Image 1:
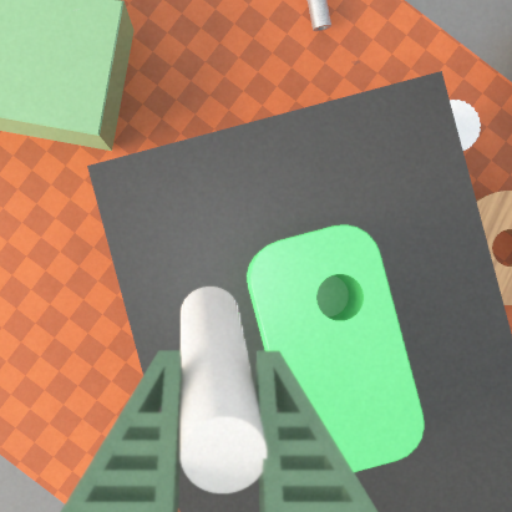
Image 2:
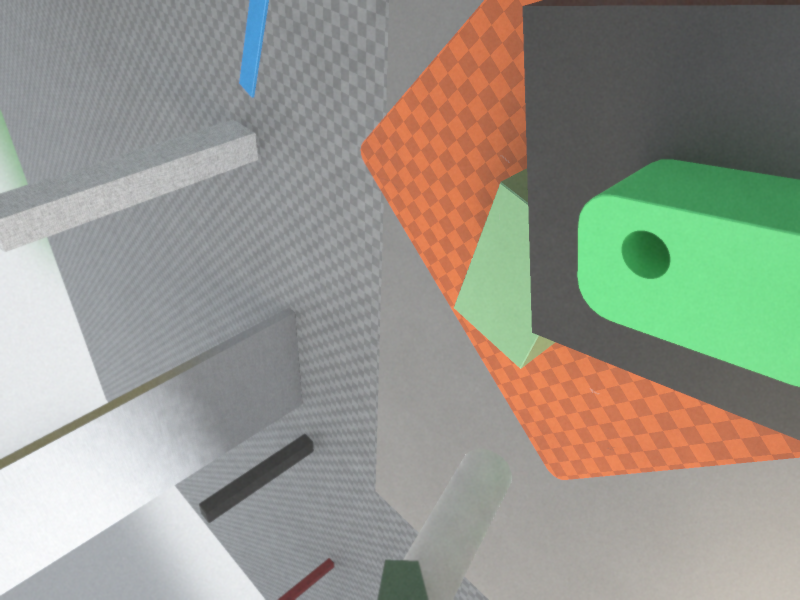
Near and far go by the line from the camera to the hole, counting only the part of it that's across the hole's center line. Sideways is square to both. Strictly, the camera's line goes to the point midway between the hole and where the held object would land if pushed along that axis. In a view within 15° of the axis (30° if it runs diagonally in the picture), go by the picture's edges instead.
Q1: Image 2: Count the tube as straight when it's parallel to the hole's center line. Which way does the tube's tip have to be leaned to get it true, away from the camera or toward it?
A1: Toward

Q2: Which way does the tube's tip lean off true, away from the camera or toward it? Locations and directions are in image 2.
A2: Away

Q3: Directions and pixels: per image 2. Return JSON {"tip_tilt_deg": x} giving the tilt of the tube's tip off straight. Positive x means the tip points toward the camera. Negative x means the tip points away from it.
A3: {"tip_tilt_deg": -10}

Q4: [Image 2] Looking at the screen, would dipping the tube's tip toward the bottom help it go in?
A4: Yes

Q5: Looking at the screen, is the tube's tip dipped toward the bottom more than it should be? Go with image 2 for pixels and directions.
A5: No

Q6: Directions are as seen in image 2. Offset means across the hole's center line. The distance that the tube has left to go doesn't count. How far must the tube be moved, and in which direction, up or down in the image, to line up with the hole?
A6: 14 mm up

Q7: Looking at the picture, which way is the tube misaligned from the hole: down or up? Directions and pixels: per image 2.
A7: Down

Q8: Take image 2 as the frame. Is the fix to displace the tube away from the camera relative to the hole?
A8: No

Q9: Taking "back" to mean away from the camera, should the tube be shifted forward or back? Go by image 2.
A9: forward
